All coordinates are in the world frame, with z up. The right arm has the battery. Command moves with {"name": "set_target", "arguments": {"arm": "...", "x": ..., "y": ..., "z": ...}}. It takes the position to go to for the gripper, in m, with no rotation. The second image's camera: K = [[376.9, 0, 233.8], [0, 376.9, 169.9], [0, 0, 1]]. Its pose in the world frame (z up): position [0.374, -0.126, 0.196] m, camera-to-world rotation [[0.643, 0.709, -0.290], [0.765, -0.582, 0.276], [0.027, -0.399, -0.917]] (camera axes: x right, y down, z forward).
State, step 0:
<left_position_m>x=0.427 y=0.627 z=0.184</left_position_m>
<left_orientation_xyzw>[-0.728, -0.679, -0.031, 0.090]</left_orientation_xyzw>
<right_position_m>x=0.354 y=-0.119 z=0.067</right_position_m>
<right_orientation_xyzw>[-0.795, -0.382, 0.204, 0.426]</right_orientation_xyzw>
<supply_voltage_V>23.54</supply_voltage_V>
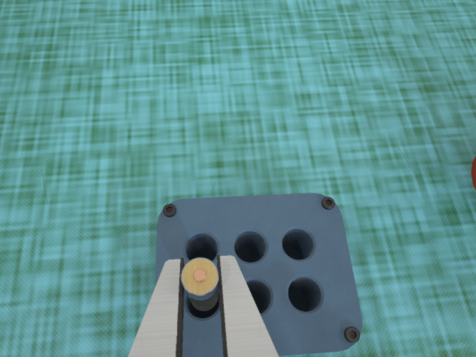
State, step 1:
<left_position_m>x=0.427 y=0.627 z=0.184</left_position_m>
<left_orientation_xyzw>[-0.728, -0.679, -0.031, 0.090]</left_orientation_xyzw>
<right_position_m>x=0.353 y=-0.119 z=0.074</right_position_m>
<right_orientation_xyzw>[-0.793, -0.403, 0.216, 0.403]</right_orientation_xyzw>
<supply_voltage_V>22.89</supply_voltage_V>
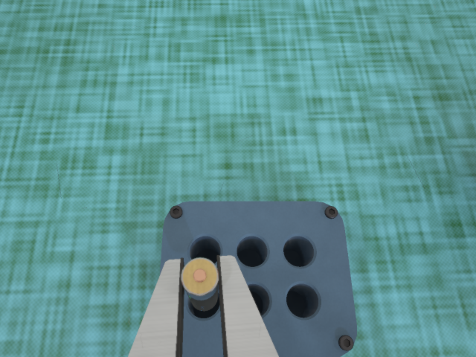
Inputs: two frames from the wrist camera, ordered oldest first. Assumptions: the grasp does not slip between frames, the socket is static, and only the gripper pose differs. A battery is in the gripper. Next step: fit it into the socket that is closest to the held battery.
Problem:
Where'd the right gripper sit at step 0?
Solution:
x=0.354 y=-0.119 z=0.067

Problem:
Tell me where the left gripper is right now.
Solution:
x=0.427 y=0.627 z=0.184

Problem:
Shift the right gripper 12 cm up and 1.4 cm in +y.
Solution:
{"name": "set_target", "arguments": {"arm": "right", "x": 0.353, "y": -0.105, "z": 0.194}}

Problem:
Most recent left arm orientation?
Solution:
[-0.728, -0.679, -0.031, 0.090]
